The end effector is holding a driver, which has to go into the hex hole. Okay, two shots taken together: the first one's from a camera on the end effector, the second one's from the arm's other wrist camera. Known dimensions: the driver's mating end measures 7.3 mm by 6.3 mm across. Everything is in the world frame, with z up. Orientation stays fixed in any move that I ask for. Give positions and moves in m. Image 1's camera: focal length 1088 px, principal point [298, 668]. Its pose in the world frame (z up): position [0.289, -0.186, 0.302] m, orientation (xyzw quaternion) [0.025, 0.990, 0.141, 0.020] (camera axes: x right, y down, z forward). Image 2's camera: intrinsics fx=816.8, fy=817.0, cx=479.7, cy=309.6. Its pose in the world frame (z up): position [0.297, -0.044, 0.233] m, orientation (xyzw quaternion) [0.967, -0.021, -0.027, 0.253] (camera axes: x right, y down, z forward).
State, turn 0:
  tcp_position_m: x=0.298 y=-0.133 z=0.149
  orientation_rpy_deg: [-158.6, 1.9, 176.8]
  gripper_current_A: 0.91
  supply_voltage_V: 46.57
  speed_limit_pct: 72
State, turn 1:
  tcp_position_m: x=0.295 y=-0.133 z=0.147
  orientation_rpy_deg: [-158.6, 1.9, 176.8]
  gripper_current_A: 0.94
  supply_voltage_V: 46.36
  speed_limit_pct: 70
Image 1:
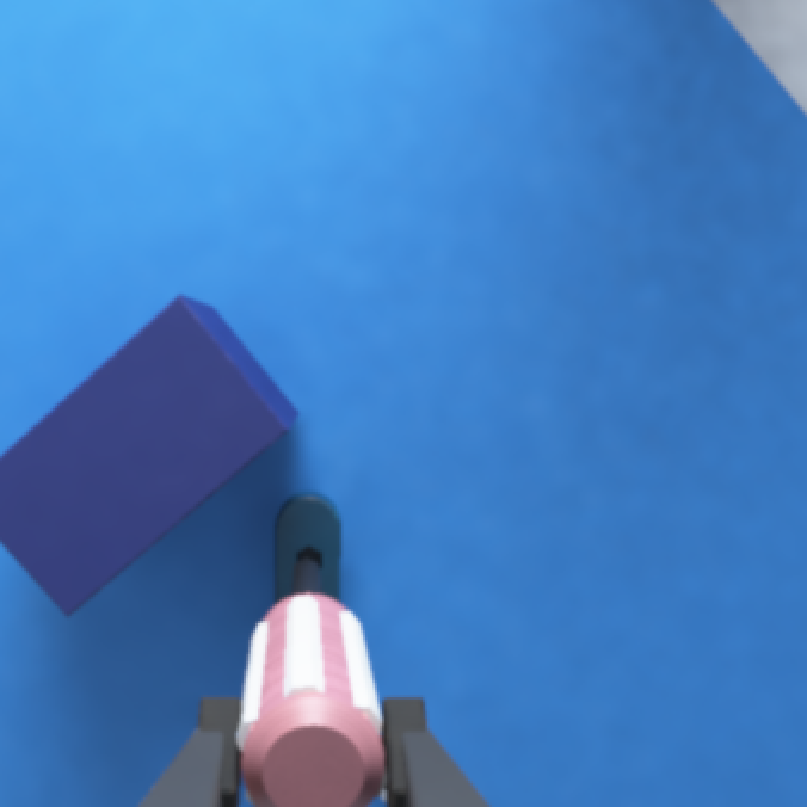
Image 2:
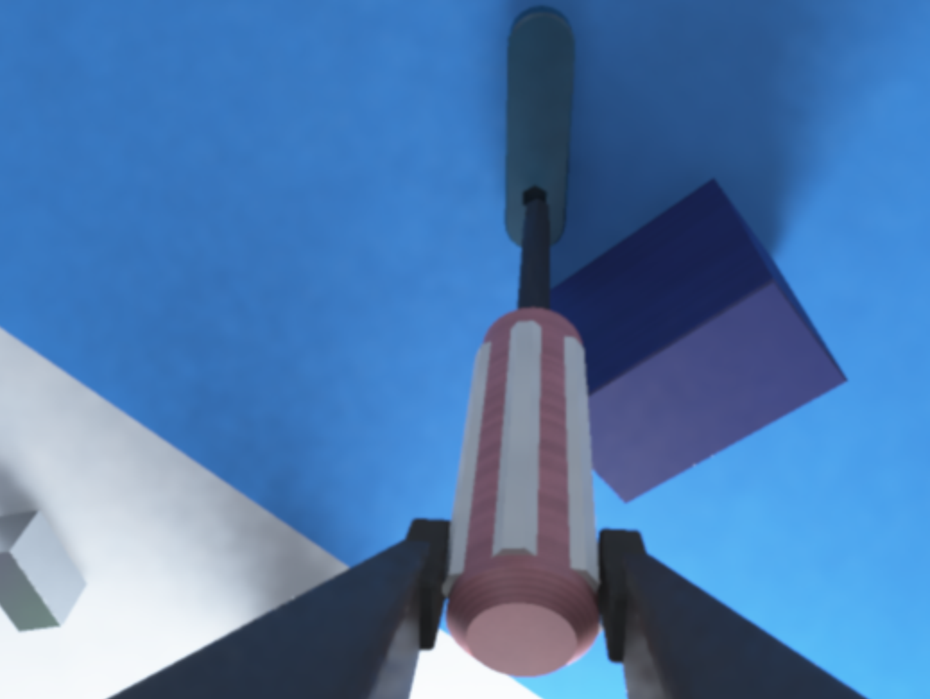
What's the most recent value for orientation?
[-158.6, 1.9, 176.8]
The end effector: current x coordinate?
0.295
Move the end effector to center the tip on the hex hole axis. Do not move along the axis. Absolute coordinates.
x=0.294 y=-0.134 z=0.147
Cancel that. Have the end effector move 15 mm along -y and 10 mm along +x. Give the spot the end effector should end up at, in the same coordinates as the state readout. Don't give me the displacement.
x=0.305 y=-0.148 z=0.147
